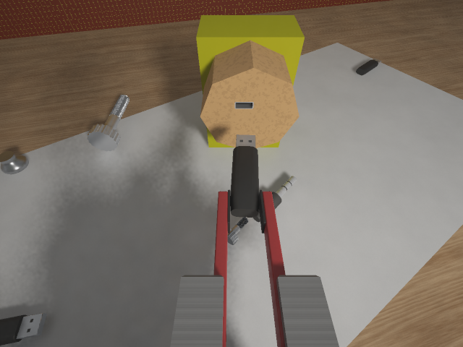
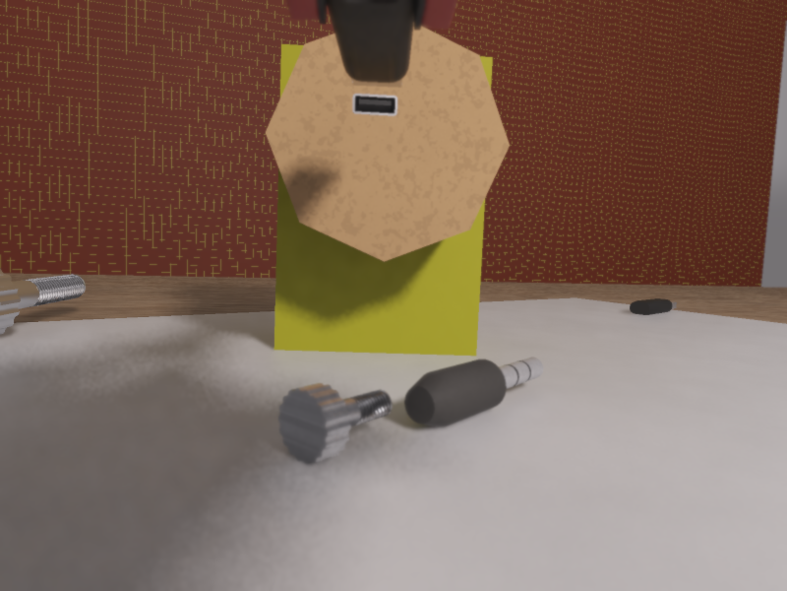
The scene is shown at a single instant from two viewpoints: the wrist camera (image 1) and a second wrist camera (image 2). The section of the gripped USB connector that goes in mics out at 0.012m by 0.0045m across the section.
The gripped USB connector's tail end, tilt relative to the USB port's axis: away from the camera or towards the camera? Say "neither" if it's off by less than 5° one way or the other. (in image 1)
neither
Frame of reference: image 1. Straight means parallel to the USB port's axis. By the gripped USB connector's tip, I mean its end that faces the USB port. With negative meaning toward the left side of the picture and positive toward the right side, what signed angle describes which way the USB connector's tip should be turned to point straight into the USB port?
-3°
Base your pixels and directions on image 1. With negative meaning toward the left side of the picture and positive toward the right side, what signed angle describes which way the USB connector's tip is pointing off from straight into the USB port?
+3°
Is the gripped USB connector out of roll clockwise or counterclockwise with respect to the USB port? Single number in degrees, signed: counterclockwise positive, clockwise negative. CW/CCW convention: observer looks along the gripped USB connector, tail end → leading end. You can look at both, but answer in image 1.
0
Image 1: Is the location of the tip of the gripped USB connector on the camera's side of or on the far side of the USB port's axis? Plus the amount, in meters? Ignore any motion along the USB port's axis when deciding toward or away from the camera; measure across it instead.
0.001 m to the far side
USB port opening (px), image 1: (244,105)
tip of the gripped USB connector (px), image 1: (245,137)
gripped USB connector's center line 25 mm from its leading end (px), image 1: (245,168)
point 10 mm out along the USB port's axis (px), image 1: (244,114)
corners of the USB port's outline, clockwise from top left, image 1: (235,102), (252,102), (252,108), (235,108)
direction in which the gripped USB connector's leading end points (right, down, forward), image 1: [0.05, -0.79, 0.61]
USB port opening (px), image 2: (375,104)
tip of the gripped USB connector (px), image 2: (377,77)
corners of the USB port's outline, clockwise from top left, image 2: (354,95), (395,97), (395,113), (354,111)
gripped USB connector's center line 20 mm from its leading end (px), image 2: (375,49)
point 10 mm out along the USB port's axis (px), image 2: (375,96)
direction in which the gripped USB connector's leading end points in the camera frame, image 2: [-0.01, -0.08, 1.00]
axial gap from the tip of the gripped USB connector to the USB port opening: 0.032 m
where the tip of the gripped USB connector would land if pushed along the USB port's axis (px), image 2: (374,107)
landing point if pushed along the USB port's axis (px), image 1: (244,106)
